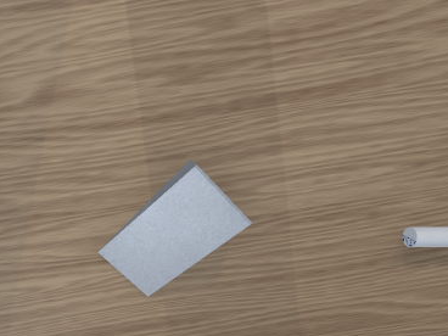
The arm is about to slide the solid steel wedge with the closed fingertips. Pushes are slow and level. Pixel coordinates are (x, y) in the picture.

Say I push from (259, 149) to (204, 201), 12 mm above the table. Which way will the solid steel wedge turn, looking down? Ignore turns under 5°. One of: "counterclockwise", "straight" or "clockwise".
straight
